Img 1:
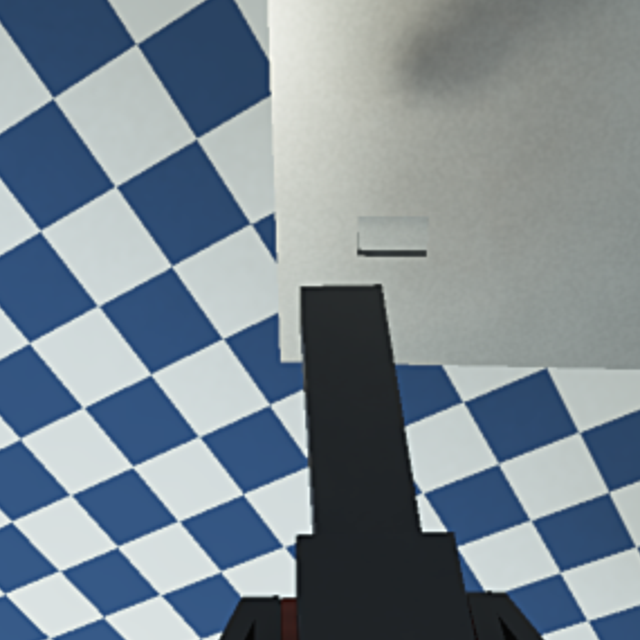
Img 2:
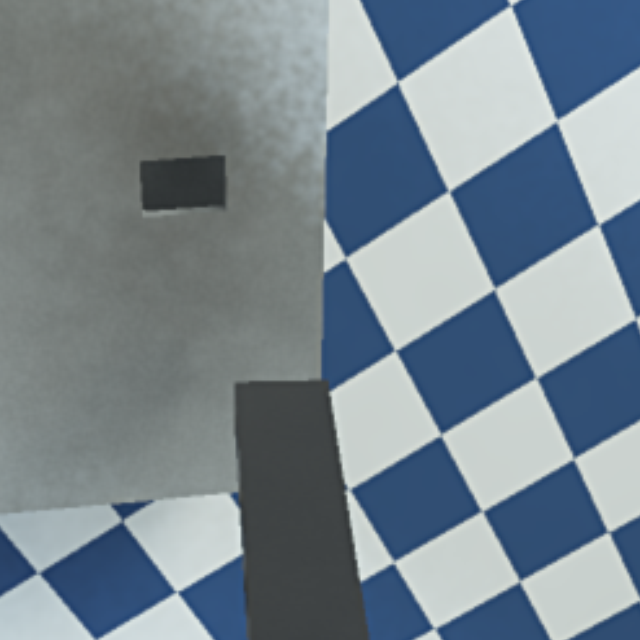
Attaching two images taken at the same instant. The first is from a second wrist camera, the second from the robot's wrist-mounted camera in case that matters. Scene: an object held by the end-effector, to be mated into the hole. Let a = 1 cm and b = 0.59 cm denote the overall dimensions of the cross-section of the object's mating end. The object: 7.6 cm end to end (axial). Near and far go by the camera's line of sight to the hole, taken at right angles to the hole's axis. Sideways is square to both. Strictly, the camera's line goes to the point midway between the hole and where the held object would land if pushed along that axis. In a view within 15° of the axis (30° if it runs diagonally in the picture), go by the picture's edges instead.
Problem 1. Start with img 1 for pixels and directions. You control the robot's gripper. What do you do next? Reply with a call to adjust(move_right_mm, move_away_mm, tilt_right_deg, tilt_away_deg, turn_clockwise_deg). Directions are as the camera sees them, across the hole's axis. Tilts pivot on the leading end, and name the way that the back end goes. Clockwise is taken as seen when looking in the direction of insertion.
adjust(6.4, 11.2, -6, 4, -1)
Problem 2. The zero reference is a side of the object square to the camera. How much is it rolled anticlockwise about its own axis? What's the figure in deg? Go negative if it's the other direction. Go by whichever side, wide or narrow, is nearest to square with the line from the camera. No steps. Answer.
-7
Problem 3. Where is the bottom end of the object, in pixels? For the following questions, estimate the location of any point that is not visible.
(340, 306)
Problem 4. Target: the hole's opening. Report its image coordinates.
(392, 236)
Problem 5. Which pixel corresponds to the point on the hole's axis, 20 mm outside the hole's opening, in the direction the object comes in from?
(388, 310)
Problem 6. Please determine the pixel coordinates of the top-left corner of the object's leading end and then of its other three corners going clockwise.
(303, 287), (377, 286), (375, 323), (303, 325)
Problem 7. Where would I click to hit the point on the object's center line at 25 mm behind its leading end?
(352, 419)
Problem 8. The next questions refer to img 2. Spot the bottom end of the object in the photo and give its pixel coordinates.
(280, 404)
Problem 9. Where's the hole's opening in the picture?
(183, 186)
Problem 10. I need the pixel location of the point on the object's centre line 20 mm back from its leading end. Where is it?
(291, 506)
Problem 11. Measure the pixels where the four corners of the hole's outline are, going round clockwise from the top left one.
(139, 161), (225, 154), (226, 210), (142, 217)
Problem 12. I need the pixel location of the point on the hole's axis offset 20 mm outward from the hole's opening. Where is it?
(202, 243)
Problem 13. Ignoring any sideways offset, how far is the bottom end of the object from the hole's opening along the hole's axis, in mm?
38 mm
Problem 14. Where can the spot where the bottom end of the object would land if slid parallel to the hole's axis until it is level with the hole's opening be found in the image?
(233, 276)
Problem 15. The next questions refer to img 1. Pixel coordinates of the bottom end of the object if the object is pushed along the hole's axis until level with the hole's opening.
(354, 161)
